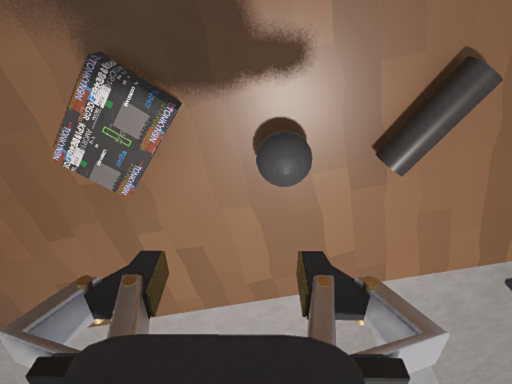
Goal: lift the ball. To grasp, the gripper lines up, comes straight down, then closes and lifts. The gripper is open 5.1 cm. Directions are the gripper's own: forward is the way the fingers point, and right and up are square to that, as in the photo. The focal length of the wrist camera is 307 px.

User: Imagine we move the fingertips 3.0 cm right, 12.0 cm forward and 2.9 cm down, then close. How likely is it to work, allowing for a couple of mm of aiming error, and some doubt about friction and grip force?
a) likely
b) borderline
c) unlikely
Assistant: c
